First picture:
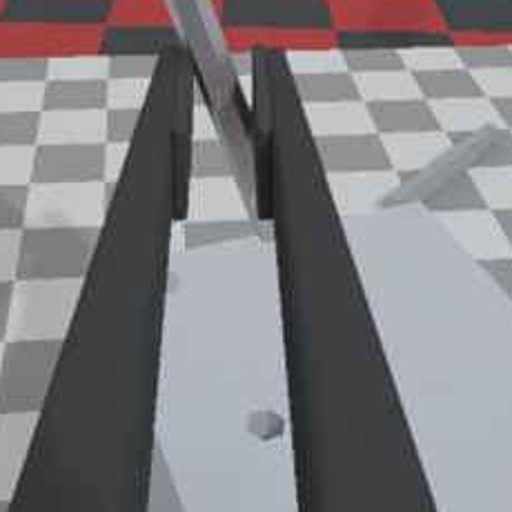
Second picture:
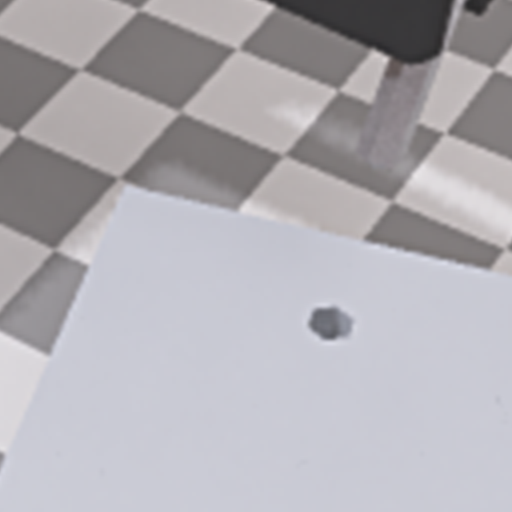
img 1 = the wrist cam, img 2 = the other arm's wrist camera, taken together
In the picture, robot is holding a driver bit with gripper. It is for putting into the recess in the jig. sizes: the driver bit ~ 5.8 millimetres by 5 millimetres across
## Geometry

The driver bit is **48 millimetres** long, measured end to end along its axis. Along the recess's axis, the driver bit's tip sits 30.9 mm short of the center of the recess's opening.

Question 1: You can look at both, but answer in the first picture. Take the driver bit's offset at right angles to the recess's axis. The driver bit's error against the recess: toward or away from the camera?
Away

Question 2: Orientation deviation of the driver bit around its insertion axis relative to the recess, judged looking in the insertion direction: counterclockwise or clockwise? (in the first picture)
clockwise

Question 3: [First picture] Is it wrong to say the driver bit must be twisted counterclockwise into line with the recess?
No

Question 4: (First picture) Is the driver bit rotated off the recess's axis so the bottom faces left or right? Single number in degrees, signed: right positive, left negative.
+20

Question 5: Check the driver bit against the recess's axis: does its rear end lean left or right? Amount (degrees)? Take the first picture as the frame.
left, 20°
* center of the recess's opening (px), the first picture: (265, 424)
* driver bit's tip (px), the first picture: (275, 231)
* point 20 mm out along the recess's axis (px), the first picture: (269, 309)
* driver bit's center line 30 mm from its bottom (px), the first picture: (206, 50)
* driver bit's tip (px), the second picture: (378, 158)
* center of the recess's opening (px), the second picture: (330, 323)
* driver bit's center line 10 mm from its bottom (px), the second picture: (406, 84)
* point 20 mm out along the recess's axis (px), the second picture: (348, 210)
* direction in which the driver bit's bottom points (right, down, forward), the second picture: [-0.24, 0.84, 0.49]
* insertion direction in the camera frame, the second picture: [0.00, 0.71, 0.71]
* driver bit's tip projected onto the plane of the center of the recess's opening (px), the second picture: (347, 337)
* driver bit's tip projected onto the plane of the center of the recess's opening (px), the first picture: (269, 409)

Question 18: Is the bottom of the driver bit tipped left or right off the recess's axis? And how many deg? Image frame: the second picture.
left, 10°

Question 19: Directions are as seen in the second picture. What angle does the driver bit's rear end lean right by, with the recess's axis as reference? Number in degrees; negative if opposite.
+10

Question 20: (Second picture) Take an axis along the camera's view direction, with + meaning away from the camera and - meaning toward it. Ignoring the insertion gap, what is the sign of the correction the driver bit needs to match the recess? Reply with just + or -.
+

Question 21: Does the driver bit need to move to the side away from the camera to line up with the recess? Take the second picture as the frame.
Yes
